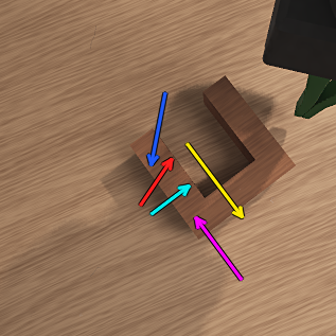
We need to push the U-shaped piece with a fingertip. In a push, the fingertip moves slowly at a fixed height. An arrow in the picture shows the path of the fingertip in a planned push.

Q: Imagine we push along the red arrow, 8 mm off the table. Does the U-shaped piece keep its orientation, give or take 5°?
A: No.
